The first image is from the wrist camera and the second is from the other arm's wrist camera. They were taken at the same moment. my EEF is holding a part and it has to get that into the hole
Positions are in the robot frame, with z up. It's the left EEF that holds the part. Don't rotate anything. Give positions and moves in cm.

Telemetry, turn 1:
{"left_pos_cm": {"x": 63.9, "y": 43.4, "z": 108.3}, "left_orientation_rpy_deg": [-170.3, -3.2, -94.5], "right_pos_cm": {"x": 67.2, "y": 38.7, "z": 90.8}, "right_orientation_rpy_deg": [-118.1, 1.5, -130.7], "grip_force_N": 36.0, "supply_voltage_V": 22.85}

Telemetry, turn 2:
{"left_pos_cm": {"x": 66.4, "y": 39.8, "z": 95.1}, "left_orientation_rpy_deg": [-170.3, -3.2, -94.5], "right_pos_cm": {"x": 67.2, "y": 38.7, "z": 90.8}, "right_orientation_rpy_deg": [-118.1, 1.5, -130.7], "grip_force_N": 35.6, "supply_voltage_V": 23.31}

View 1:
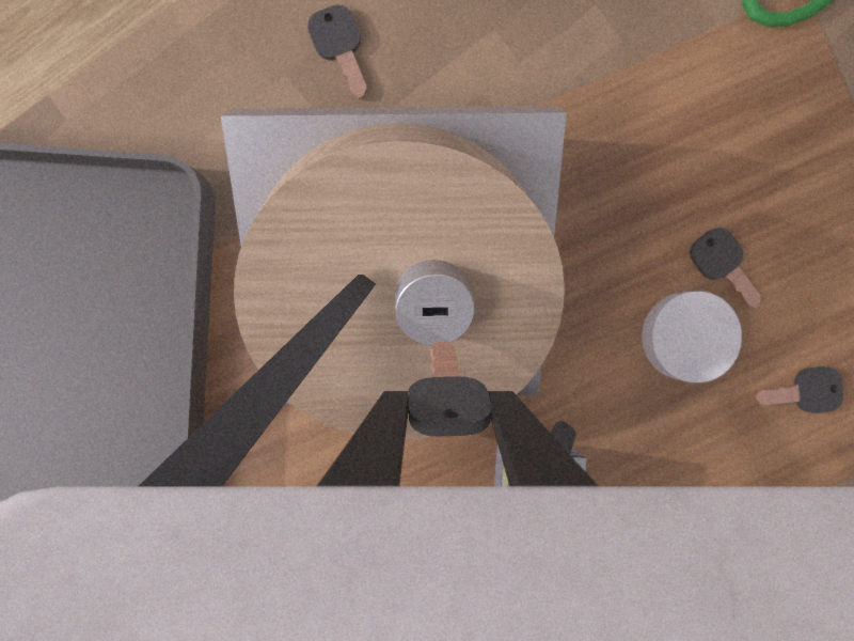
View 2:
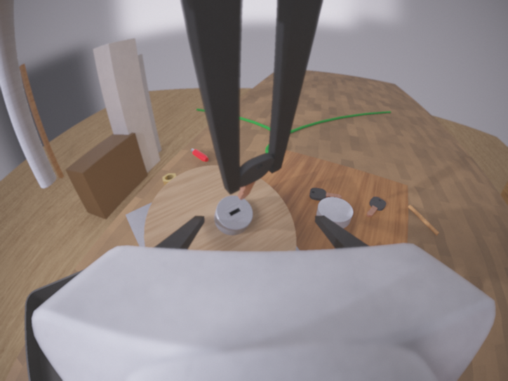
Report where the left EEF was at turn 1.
{"x": 63.9, "y": 43.4, "z": 108.3}
